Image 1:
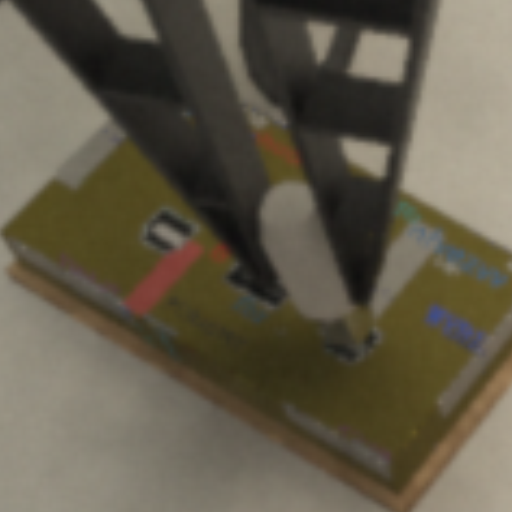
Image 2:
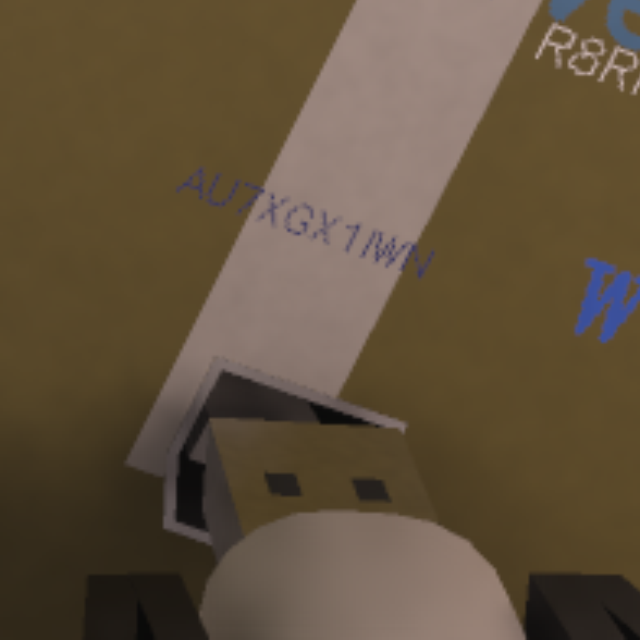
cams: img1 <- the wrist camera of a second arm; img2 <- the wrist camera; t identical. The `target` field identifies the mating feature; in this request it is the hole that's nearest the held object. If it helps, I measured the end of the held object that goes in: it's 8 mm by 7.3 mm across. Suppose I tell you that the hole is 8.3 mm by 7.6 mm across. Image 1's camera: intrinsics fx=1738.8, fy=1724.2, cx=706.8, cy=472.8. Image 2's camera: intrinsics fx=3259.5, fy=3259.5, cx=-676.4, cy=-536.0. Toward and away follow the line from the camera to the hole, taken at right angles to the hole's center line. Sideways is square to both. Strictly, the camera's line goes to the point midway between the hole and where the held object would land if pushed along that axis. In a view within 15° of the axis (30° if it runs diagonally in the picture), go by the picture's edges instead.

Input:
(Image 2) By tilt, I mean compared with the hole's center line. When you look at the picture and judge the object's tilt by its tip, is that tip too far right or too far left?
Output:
The tip is too far right.
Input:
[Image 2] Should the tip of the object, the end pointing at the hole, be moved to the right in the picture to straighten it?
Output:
No
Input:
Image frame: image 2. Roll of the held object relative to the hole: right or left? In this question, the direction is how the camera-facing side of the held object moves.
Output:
left
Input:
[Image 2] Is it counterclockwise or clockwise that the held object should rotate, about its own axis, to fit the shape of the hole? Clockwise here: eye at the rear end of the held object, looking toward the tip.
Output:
clockwise
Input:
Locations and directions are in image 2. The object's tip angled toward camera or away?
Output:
away
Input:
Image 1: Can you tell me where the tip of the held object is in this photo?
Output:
[349, 329]
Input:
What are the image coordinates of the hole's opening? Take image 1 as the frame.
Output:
[350, 339]
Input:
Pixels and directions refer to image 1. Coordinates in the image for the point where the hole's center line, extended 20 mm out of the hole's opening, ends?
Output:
[330, 283]
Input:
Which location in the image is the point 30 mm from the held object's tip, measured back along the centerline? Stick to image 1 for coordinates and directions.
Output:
[300, 230]
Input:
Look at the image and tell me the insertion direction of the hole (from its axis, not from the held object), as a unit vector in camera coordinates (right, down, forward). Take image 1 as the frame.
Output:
[0.00, 0.43, 0.90]
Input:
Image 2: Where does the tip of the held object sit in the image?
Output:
[297, 497]
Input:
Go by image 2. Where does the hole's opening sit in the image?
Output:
[270, 470]
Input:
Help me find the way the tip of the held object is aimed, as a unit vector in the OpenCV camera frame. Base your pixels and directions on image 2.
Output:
[0.12, -0.20, 0.97]
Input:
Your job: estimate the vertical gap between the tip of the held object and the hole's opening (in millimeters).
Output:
3.1 mm
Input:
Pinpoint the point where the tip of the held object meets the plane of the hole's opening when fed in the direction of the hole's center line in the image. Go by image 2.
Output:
[277, 458]
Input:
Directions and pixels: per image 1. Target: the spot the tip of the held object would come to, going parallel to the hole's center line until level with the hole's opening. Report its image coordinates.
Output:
[352, 337]
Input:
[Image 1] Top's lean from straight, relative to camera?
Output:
6° away from the camera.
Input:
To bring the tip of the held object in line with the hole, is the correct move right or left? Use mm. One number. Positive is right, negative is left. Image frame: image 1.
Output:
-0.6
